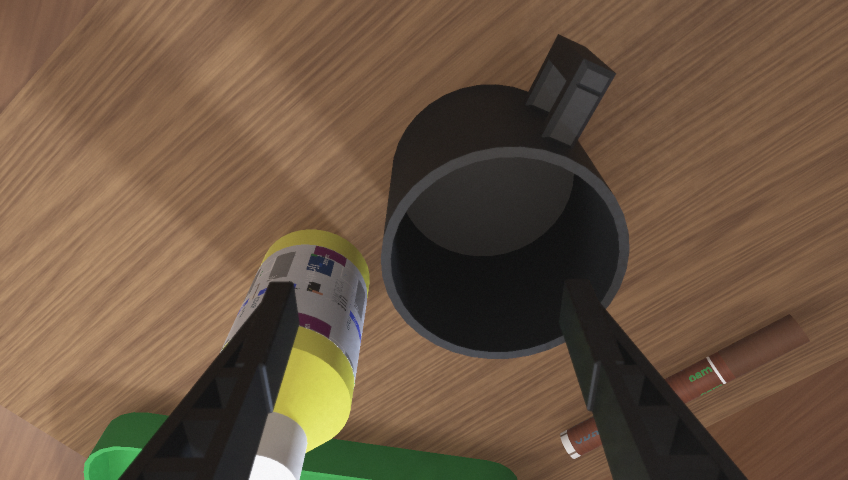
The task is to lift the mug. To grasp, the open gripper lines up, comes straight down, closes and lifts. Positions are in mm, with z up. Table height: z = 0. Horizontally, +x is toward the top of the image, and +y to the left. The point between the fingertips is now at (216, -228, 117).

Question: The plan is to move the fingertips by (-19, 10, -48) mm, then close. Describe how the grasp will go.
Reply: It's held firmly, and lifts cleanly.

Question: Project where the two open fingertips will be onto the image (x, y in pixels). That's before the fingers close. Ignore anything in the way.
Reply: (299, 270) and (501, 268)

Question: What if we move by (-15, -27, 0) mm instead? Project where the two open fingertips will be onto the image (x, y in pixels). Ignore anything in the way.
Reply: (393, 345) and (646, 343)

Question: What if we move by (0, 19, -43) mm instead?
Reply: (265, 230) and (480, 228)

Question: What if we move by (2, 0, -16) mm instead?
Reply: (306, 268) and (551, 266)

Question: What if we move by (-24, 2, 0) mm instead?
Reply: (299, 368) and (545, 366)

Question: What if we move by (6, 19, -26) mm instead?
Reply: (251, 239) and (487, 237)

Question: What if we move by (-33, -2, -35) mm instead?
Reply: (330, 320) and (536, 319)

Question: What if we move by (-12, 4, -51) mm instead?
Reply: (316, 247) and (518, 245)
